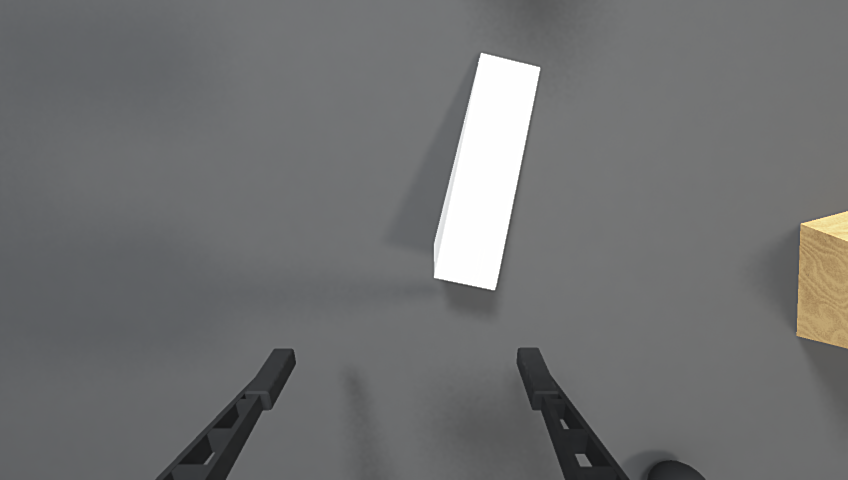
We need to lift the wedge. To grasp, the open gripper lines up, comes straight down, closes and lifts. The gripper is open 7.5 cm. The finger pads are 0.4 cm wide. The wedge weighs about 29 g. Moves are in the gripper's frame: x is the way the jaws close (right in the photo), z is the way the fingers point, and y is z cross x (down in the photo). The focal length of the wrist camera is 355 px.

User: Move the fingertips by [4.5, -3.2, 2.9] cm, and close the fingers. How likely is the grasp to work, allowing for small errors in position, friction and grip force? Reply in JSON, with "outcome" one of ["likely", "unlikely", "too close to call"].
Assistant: {"outcome": "likely"}
